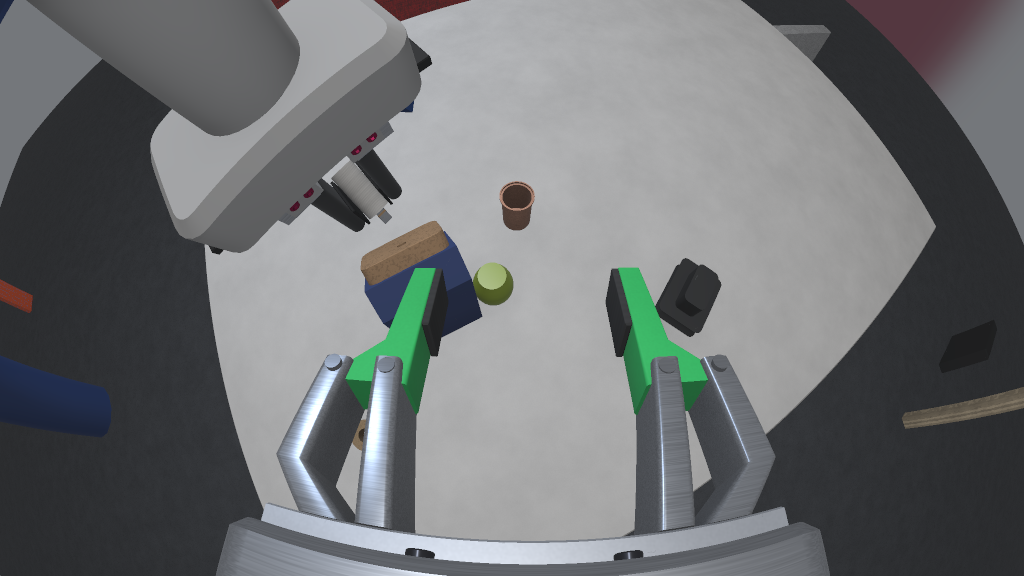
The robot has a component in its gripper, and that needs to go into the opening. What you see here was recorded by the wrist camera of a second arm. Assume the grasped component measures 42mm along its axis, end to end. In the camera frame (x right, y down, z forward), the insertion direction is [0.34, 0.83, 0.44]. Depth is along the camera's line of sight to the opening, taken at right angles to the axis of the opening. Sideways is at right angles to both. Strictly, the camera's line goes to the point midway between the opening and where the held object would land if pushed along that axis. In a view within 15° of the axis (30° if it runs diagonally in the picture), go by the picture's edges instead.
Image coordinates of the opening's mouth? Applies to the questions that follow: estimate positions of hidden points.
[401, 244]
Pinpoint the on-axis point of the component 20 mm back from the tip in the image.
[366, 196]
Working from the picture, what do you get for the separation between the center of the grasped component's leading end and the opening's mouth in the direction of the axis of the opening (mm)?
17.9
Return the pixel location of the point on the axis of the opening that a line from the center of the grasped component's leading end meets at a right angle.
[388, 219]
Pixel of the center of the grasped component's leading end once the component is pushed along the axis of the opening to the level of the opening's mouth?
[401, 246]
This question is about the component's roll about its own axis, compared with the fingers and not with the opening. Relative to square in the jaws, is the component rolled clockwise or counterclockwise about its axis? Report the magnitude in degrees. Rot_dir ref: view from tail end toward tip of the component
Can't tell exactly from this view: probably between 43° clockwise and 5° counterclockwise. I'd look again from closer, or from another side.
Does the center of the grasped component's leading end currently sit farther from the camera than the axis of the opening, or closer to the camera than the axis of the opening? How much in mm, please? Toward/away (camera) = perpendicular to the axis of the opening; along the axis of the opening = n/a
Hard to tell from this view: probably between 7.0 mm closer and 4.0 mm farther. I'd look again from closer, or from another side.
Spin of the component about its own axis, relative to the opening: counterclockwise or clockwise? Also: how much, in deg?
Hard to tell from this view: probably between 22° clockwise and 26° counterclockwise. A closer look or another angle would help.
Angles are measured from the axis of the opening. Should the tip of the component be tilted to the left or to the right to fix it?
The tip should be tilted to the left.
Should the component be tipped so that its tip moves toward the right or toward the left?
Its tip should move toward the left.
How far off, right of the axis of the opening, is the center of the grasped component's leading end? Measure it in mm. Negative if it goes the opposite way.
-0.5
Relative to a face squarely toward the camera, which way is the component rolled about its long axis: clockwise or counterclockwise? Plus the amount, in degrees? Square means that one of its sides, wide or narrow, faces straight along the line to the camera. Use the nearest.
Unclear from this view: probably between 27° clockwise and 22° counterclockwise. I'd look again from closer, or from another side.
